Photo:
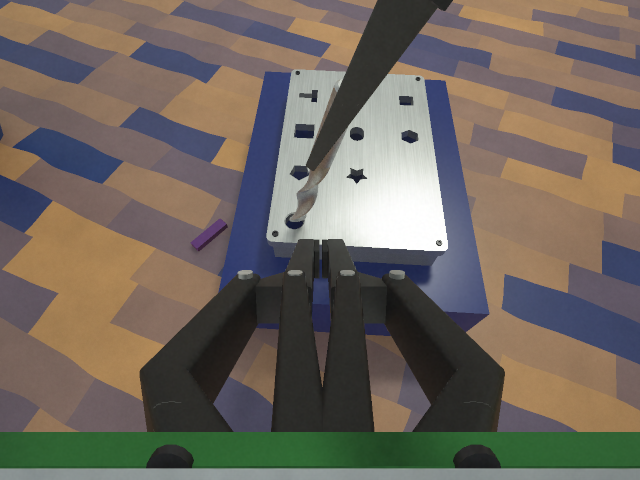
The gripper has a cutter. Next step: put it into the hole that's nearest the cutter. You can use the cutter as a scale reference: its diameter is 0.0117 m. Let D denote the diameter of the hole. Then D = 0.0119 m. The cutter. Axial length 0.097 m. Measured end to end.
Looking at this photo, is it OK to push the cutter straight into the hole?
Not yet. Swing the cutter's top 13.9° left and 2.3° farther from the camera, pivoting on its lower end. Move the cutter 2.3 mm left and 3.5 mm farther from the camera. Then guide it straight in.
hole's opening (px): x=294, y=220
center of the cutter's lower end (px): x=297, y=217
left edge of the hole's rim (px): x=285, y=221
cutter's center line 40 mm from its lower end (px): x=313, y=177
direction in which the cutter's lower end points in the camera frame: [-0.26, 0.47, 0.84]
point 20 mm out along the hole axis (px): x=293, y=202
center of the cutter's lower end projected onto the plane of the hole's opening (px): x=298, y=225
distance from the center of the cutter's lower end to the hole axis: 4.2 mm
